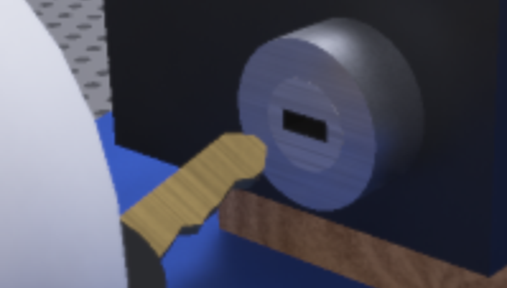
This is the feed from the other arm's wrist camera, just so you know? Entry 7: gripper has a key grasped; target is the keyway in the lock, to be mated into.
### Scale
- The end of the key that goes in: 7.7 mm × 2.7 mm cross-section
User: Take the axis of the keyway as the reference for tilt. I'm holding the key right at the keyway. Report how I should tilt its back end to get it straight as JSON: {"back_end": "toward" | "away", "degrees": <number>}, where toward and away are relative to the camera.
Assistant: {"back_end": "toward", "degrees": 7.4}

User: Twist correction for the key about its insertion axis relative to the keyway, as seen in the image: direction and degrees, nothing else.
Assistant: counterclockwise 34.0°

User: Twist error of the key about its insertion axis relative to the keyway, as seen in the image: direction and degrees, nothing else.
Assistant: clockwise 34.0°

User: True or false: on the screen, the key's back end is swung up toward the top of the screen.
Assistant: False
